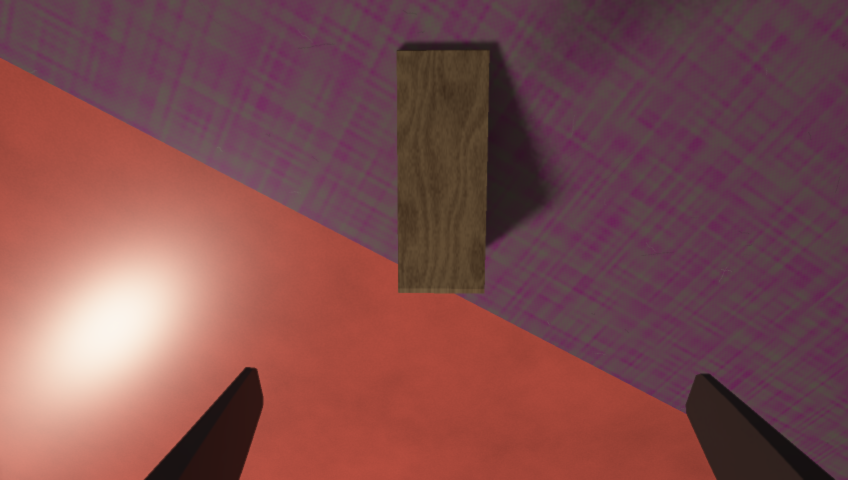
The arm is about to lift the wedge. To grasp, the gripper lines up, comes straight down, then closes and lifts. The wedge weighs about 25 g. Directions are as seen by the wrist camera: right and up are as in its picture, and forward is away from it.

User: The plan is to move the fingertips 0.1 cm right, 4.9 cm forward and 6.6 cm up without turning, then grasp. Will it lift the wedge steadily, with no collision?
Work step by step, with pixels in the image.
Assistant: Open fingertips: (312, 157) and (614, 158)
Their height above the table: 1.1 cm
Way in: clear.
The fingers overlap it by 0.6 cm from their tips.
Width at the pads: 3.1 cm
Once gripped, the pads press on it about 5° from head-on.
Weight: about 25 g
Center of mass: (441, 198), 1.6 cm horizontally from the middle of where it's gripped
The pads can hold that.
Answer: Yes

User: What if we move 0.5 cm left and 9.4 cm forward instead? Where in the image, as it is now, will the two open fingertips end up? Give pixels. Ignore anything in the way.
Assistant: (321, 319) and (557, 322)
